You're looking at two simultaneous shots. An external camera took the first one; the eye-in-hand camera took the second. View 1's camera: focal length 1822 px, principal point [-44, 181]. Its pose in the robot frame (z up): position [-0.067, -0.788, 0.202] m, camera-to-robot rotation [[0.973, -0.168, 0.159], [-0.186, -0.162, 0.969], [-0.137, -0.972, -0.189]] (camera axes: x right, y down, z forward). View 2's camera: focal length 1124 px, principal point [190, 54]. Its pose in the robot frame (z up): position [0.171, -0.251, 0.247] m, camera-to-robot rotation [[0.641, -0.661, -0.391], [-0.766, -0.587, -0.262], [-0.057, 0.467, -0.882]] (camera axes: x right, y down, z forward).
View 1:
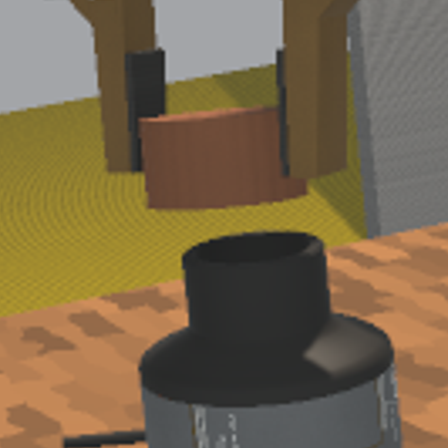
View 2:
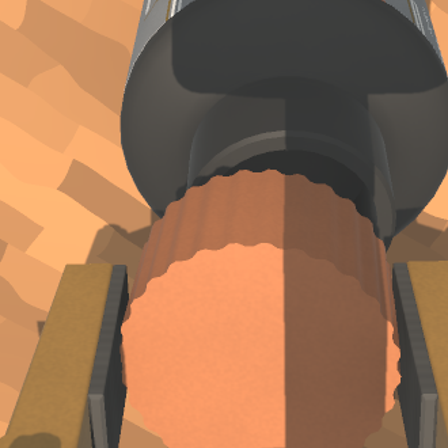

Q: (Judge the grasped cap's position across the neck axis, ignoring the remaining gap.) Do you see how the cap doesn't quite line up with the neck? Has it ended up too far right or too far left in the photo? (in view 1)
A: It's ended up too far left.

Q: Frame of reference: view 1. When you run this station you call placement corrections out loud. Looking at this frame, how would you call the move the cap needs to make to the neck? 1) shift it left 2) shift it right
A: 2

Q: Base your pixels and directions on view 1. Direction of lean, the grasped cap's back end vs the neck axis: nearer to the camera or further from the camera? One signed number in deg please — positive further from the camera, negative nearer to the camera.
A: 7

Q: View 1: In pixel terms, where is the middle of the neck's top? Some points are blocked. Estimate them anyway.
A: [252, 247]

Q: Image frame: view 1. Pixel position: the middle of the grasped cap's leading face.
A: [227, 200]

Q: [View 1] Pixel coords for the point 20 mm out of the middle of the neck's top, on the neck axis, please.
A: [244, 174]

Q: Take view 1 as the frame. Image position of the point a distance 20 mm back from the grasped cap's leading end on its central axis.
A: [220, 125]

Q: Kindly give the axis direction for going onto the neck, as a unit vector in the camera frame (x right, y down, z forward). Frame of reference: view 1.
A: [0.14, 0.97, 0.19]

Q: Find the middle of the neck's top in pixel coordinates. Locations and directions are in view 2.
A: [289, 222]

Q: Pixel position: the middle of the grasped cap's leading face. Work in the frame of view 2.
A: [264, 281]

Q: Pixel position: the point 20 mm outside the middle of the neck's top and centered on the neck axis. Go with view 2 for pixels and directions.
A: [292, 296]

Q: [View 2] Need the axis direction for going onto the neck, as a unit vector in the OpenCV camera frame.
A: [0.06, -0.47, 0.88]

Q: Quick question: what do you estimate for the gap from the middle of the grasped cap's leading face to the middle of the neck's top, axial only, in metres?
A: 0.0136 m

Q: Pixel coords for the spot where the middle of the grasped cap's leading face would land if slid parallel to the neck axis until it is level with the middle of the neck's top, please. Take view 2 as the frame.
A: [264, 233]

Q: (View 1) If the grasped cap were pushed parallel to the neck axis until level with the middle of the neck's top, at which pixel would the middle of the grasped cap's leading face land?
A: [233, 249]

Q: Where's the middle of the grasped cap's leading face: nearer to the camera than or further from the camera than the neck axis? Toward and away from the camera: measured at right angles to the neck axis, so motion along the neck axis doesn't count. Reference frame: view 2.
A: further

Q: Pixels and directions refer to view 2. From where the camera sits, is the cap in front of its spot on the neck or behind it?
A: behind
